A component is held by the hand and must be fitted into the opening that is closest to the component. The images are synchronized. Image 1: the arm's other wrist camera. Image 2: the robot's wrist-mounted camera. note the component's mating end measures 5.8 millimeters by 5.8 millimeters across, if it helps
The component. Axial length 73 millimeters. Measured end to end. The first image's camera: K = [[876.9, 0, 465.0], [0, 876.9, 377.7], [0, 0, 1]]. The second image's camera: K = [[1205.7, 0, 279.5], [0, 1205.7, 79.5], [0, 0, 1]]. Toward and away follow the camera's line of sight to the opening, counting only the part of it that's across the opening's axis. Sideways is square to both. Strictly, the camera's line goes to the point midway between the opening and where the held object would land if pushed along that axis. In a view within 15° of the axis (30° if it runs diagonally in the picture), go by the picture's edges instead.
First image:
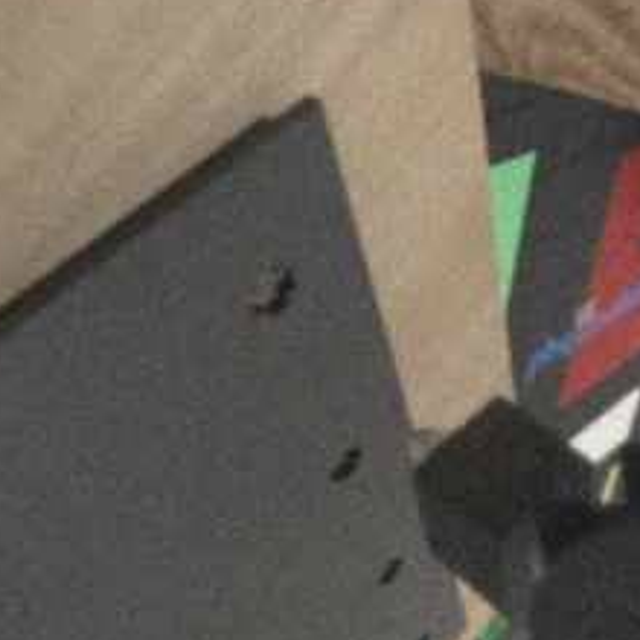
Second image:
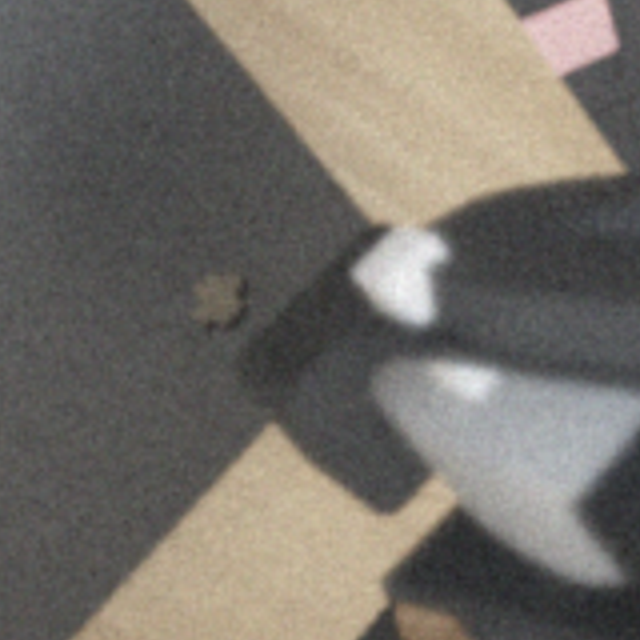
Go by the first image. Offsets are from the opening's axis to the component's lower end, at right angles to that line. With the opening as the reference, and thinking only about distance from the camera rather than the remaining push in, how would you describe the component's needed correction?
Further from the camera
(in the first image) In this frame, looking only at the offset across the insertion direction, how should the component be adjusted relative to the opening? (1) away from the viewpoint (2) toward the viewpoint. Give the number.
1
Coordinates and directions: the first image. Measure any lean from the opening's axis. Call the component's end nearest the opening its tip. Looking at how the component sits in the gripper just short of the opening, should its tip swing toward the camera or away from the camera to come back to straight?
Its tip should swing 2° toward the camera.
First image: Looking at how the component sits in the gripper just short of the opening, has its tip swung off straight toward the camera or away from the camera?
Its tip has swung 2° away from the camera.
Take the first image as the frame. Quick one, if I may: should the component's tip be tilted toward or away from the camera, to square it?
Toward
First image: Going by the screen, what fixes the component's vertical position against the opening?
Bring it higher
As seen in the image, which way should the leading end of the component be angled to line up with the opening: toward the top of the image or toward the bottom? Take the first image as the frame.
bottom
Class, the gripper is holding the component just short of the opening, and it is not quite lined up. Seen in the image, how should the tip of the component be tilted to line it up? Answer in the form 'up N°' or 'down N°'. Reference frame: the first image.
down 4°
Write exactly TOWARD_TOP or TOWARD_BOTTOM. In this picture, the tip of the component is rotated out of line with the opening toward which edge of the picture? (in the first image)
TOWARD_TOP
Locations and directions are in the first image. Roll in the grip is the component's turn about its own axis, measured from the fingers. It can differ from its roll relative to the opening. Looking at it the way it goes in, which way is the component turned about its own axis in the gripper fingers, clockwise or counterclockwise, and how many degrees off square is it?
30° counterclockwise
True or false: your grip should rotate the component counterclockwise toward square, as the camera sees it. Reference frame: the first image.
False
